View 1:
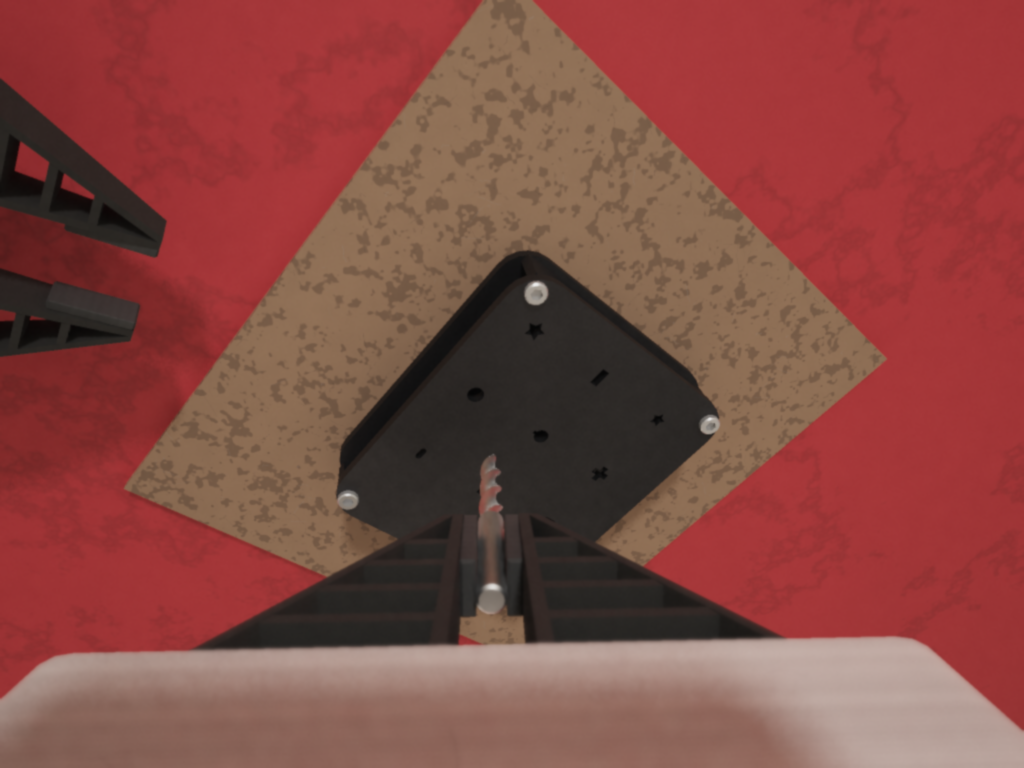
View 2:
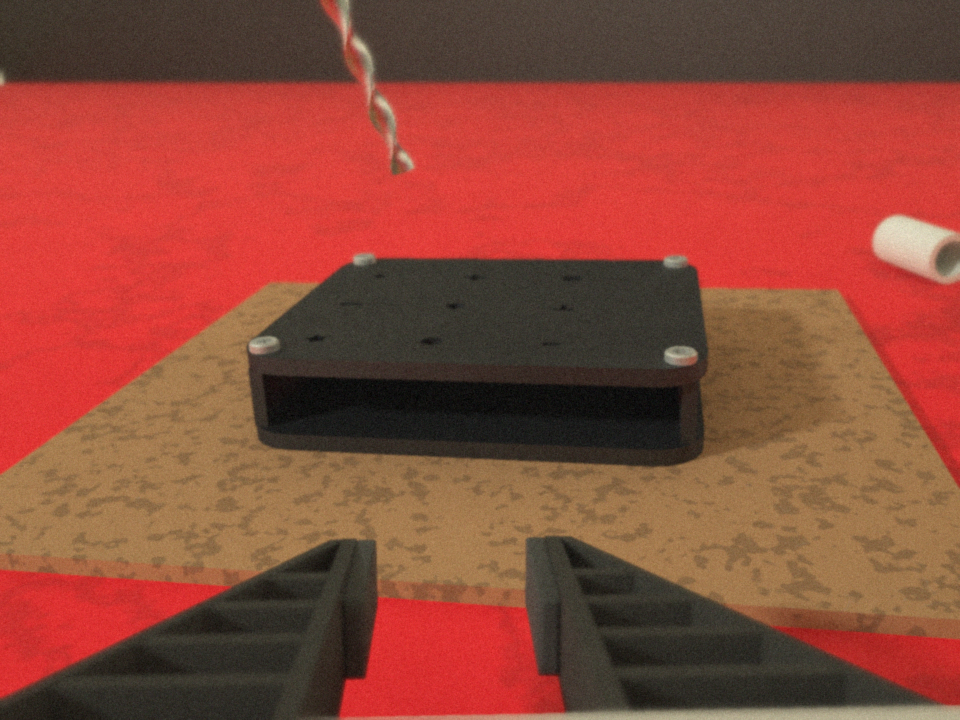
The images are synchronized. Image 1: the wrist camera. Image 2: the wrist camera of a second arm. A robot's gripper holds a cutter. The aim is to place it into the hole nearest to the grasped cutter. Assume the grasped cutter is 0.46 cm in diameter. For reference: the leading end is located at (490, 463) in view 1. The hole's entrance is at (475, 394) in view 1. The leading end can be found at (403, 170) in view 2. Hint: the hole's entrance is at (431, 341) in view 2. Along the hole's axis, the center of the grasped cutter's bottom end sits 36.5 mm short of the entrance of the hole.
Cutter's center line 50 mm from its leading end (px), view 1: (491, 548)
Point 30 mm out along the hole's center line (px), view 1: (488, 460)
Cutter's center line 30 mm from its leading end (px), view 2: (344, 25)
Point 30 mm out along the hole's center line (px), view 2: (423, 200)
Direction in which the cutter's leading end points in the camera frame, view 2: [0.30, 0.76, 0.58]
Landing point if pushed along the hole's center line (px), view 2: (414, 345)
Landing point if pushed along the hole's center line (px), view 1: (474, 382)
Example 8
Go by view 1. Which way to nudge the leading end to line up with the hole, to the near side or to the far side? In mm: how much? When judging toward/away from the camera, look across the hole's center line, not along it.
Far side, 4 mm
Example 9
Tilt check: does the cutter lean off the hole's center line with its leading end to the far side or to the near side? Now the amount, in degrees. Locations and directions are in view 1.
Far side, 22.9°
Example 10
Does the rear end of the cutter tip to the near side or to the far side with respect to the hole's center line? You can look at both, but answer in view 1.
Near side
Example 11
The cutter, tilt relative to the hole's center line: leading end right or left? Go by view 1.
Right
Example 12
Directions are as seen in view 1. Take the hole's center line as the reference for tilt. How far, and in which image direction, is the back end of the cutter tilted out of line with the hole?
3.1° to the left
